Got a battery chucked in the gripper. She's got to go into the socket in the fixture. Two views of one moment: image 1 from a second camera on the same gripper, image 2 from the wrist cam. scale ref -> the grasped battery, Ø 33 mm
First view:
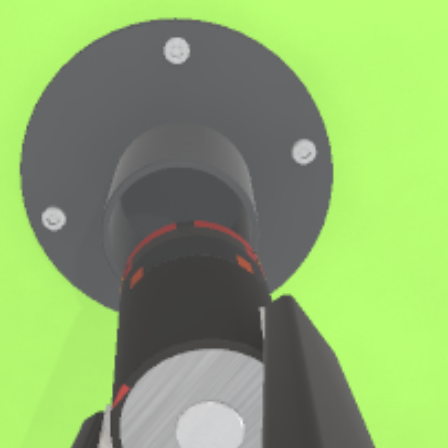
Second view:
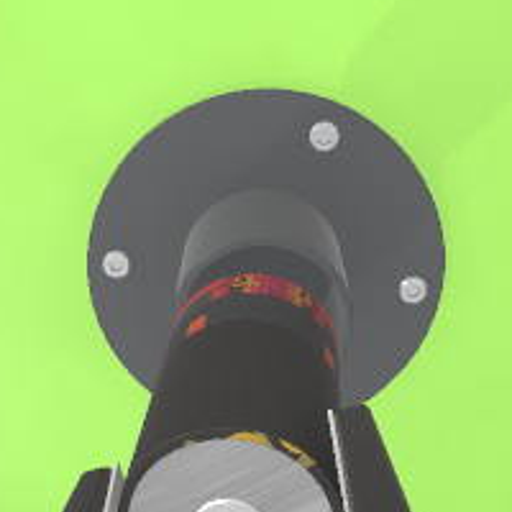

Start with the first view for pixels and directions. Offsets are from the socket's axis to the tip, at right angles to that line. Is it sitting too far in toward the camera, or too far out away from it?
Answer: Too far out away from it
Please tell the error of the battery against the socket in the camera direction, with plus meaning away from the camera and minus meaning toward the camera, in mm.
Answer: +3 mm
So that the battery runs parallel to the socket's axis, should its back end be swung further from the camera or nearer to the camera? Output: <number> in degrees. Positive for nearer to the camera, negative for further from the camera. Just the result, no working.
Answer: -2
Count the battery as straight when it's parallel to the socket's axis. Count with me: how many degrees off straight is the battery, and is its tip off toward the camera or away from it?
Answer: 2 degrees, away from the camera.
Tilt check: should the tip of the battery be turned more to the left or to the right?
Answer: right
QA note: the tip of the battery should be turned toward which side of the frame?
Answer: Right
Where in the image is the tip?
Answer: (193, 289)
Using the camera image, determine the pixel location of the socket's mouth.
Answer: (179, 236)
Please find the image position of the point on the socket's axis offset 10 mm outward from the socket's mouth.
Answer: (179, 251)
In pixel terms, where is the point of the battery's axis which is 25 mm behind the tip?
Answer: (198, 336)
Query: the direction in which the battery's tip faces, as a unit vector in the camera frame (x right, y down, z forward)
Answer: [-0.04, -0.43, 0.90]
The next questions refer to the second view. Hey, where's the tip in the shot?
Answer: (253, 352)
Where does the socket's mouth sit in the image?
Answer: (262, 324)
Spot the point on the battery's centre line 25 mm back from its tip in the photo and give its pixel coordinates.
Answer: (245, 412)
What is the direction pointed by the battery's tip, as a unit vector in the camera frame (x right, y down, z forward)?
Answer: [0.09, -0.47, 0.88]
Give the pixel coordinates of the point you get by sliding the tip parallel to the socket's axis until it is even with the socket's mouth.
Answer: (253, 305)
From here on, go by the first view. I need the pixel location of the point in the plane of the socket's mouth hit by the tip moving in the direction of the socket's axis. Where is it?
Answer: (193, 249)
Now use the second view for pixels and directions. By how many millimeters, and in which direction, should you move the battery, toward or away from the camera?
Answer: 4 mm away from the camera
